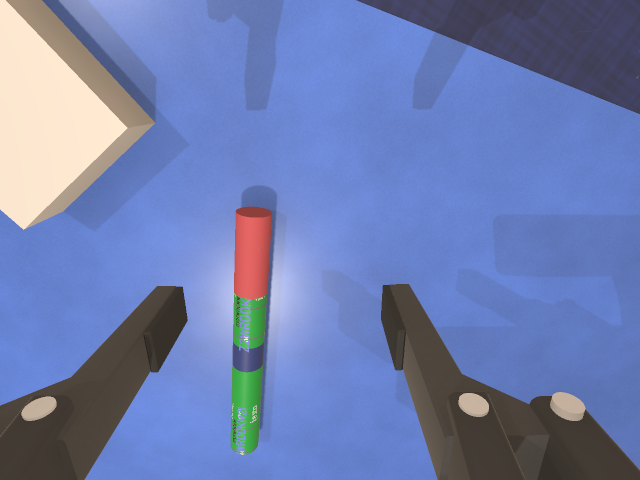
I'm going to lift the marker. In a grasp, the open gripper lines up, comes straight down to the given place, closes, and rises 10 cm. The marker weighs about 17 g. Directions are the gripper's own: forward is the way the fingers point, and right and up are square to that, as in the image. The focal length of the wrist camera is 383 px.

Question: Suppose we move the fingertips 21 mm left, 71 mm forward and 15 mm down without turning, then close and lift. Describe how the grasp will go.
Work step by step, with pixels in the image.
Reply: Open fingertips: [194, 254] and [311, 253]
Their height above the table: 8 mm
Way in: clear.
The fingers overlap it by 8 mm from their tips.
Width at the pads: 16 mm
Once gripped, the pads press on it about 5° from head-on.
Weight: about 17 g
Center of mass: [248, 341], 49 mm horizontally from the middle of where it's gripped
The pads can hold that.
Answer: It's held firmly, and lifts cleanly.
